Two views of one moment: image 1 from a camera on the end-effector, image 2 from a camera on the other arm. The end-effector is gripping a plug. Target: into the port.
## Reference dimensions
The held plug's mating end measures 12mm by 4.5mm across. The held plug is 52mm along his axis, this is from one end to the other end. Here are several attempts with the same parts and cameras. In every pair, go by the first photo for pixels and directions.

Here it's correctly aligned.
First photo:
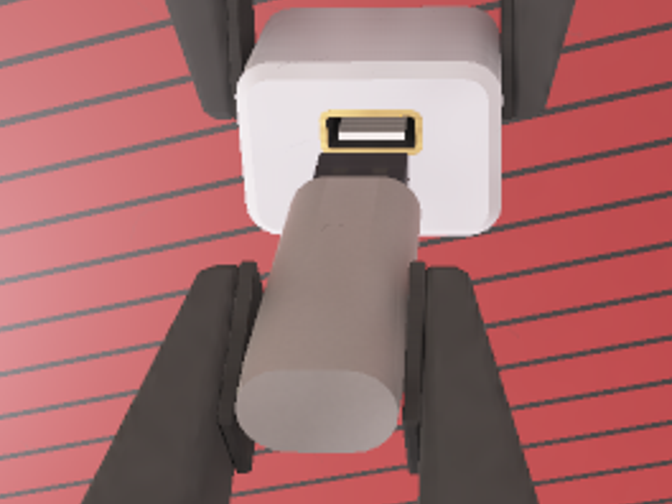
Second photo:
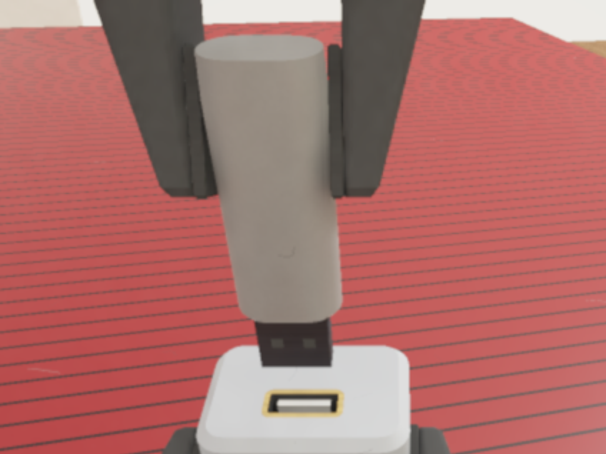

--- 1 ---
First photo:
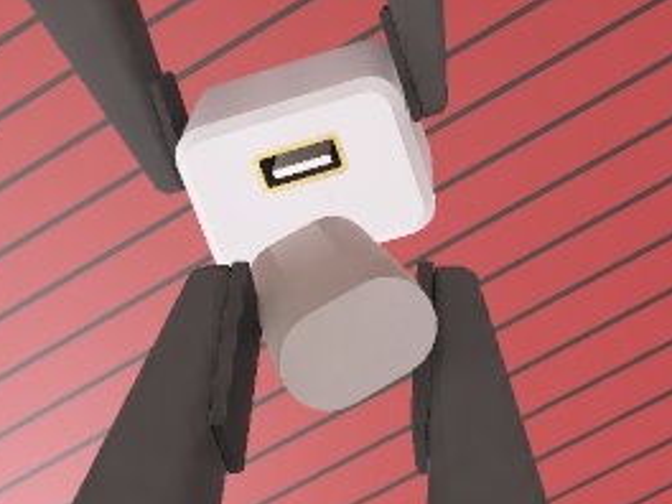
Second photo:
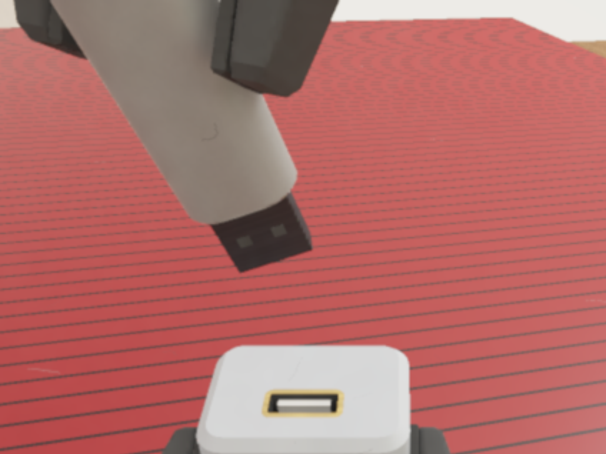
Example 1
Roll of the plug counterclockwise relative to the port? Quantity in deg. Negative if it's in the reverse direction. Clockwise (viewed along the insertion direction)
8.9

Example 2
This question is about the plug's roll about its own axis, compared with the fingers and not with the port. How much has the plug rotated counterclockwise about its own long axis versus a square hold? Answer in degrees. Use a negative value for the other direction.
27.4

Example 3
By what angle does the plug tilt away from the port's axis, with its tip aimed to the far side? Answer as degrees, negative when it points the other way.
16.7

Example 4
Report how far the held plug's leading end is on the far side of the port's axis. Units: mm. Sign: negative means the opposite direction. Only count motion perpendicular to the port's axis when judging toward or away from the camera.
0

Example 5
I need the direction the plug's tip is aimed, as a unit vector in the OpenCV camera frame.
[-0.21, -0.06, 0.98]

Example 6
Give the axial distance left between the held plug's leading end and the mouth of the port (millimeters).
31 mm

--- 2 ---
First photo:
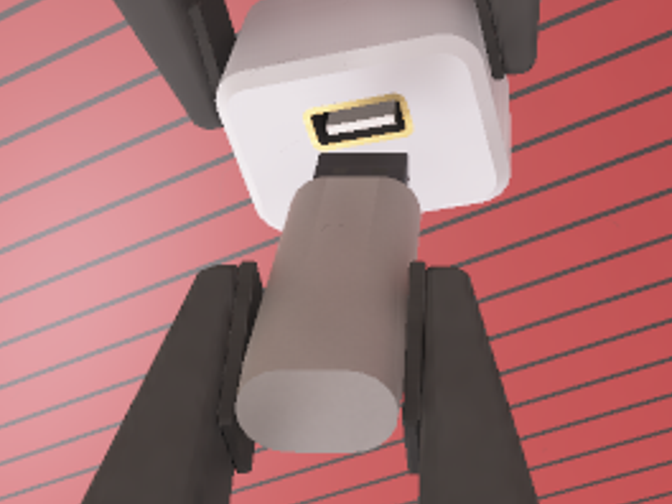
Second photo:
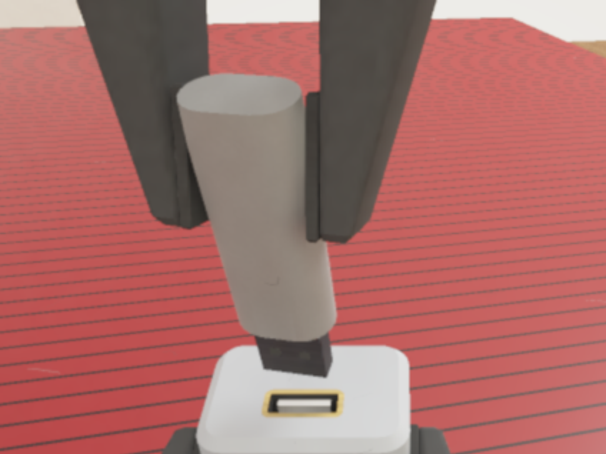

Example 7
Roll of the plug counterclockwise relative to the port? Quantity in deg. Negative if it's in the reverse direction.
-11.9

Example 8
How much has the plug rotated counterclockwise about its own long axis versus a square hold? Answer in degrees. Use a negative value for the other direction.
0.1

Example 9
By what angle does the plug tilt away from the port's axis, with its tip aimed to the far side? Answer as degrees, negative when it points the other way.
7.3

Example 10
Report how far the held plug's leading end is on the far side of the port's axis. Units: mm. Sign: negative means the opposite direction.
3

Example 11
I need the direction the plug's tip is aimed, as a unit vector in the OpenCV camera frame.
[0.04, -0.42, 0.91]

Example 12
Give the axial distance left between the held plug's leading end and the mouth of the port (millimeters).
6 mm

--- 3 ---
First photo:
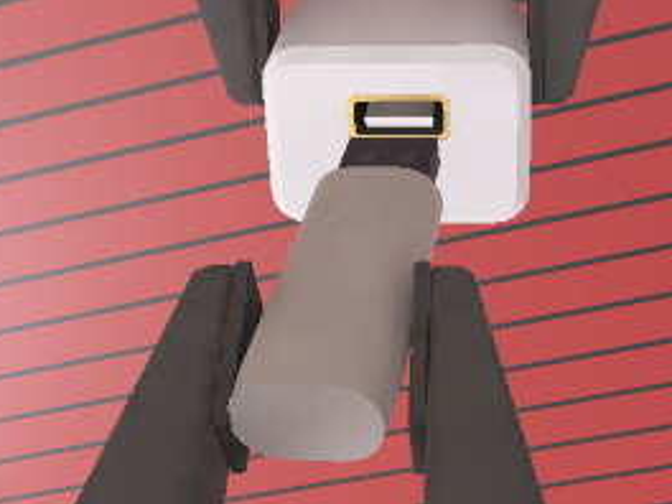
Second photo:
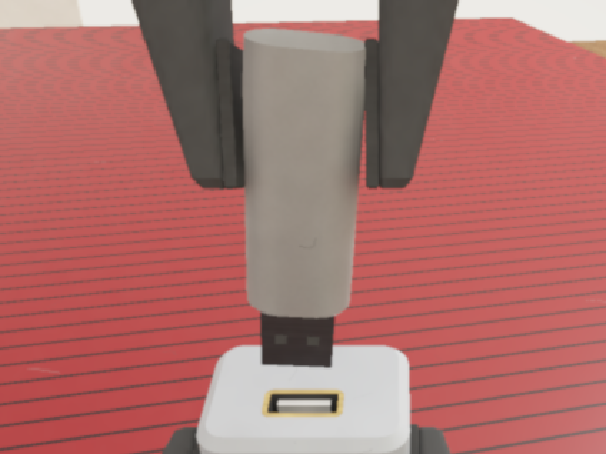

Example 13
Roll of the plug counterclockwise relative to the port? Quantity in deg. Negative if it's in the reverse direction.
3.3

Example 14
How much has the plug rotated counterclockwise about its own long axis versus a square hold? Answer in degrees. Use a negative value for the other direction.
3.5

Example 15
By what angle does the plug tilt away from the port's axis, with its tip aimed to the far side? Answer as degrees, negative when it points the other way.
-5.9

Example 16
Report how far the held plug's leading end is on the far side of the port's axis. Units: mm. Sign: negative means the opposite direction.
0

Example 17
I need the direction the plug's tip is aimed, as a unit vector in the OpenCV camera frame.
[0.14, -0.49, 0.86]

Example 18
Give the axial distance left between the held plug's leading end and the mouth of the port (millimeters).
11 mm
